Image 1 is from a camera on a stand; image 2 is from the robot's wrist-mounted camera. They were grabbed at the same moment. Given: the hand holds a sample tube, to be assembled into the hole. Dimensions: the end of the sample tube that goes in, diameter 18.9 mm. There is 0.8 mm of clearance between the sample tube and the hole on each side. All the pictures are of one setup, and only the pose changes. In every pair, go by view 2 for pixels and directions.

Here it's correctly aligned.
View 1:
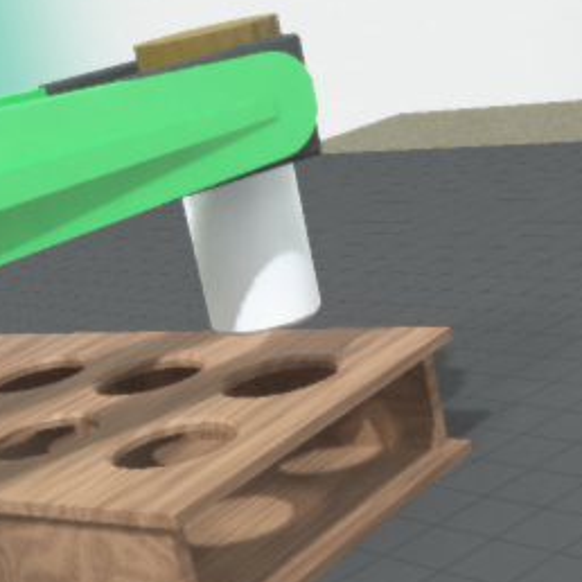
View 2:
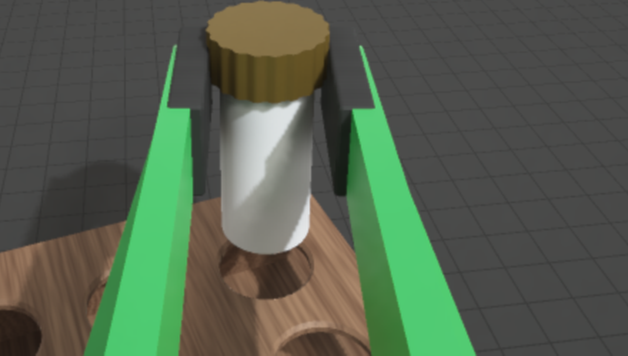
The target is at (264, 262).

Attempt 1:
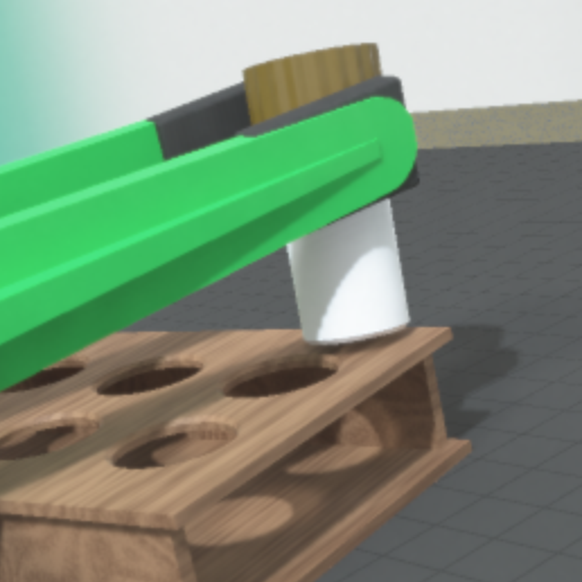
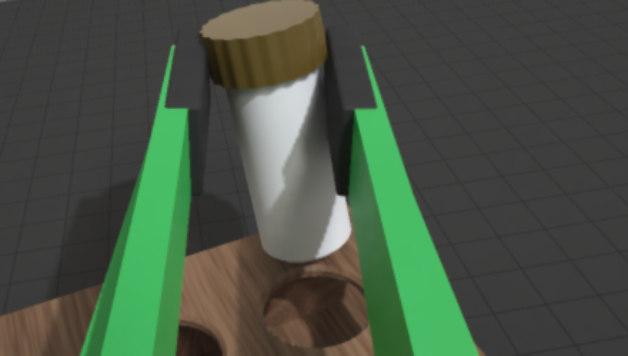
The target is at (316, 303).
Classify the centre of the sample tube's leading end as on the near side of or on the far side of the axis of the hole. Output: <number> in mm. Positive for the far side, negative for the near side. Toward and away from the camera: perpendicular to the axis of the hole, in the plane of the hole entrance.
18

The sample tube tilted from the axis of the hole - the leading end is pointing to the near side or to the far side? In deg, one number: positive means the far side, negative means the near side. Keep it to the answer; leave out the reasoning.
-6

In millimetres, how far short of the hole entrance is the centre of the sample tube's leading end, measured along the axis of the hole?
2 mm

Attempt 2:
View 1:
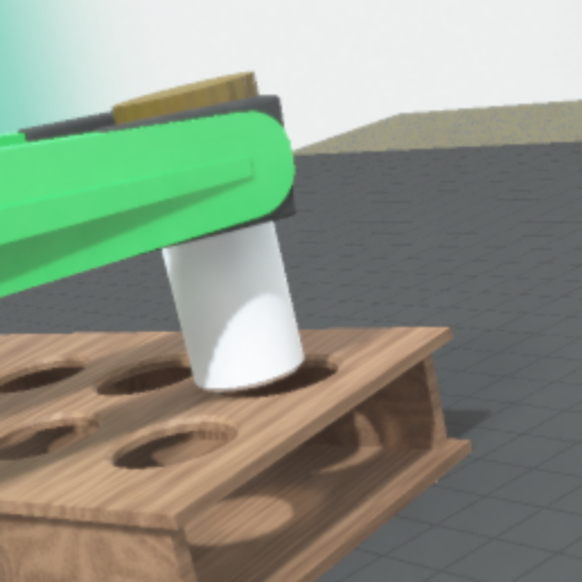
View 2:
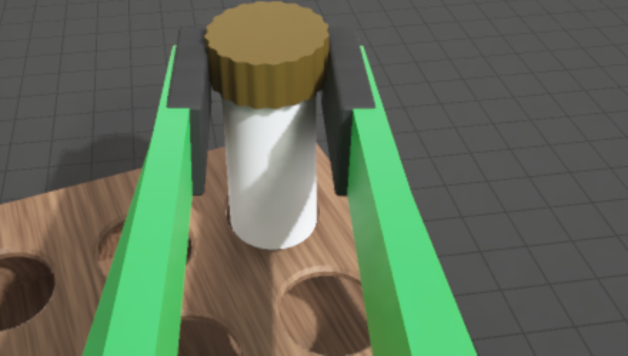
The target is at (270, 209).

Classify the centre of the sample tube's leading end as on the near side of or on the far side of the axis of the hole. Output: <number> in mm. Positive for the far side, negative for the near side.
-6

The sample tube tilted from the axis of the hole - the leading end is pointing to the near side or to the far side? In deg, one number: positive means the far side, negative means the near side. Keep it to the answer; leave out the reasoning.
0

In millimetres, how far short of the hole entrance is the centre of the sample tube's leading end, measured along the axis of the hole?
2 mm

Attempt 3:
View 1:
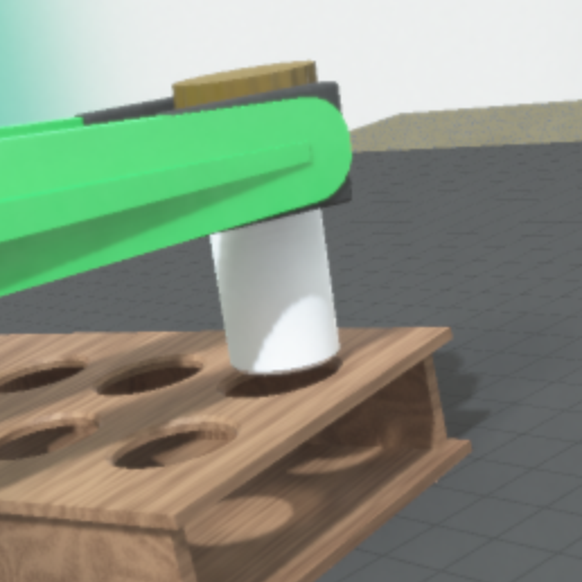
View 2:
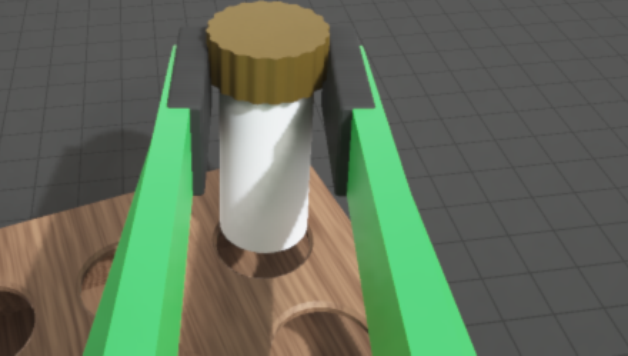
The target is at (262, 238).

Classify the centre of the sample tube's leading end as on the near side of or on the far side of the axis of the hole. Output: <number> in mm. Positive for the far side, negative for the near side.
2

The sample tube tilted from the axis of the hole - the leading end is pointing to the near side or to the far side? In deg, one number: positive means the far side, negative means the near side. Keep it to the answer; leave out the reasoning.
-3

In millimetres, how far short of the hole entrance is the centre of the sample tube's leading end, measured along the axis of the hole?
2 mm

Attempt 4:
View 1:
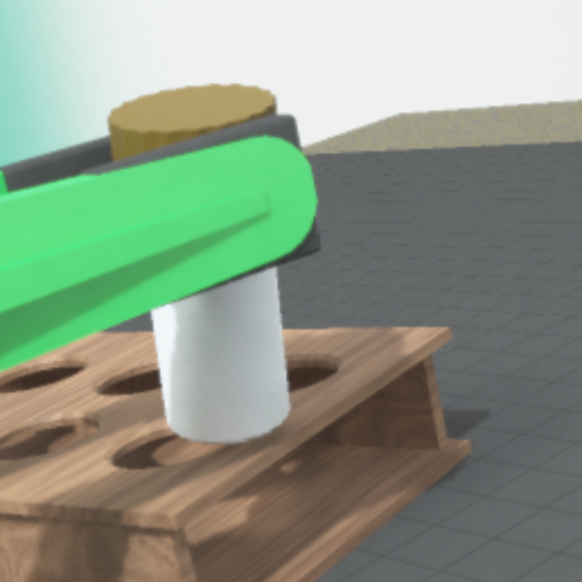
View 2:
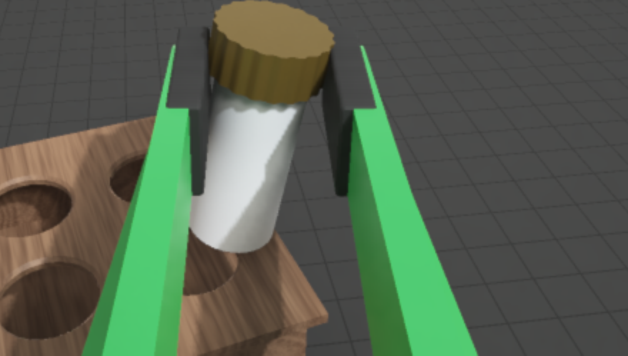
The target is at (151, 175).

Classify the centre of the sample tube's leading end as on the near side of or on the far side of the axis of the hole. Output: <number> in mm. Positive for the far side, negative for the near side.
-23

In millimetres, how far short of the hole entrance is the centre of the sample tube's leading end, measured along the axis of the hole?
3 mm

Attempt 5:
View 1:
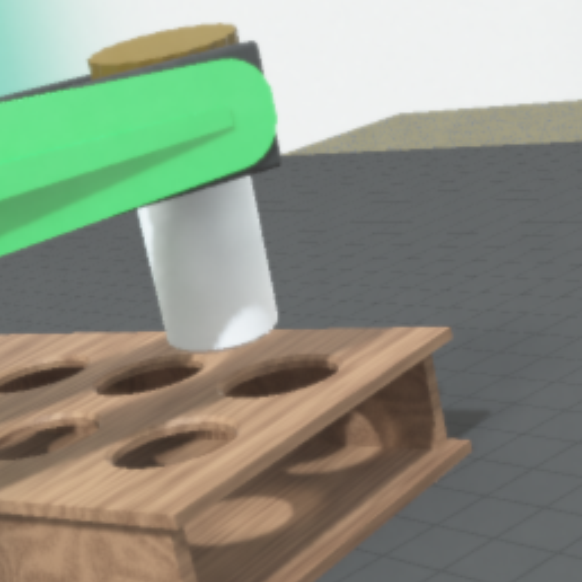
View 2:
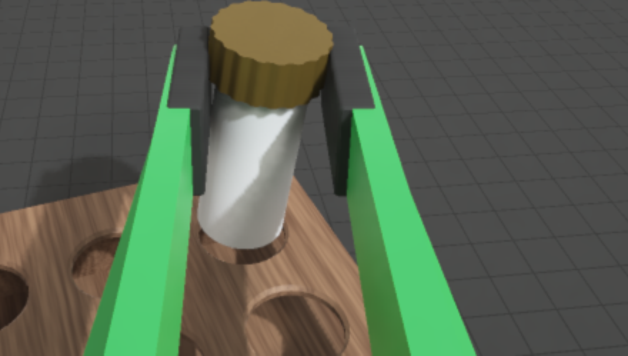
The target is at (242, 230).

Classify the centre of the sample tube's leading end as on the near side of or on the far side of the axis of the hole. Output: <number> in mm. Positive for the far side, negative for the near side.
-8

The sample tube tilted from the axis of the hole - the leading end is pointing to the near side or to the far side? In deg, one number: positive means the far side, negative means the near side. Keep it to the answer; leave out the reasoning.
2

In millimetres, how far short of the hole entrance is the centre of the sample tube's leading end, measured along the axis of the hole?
10 mm
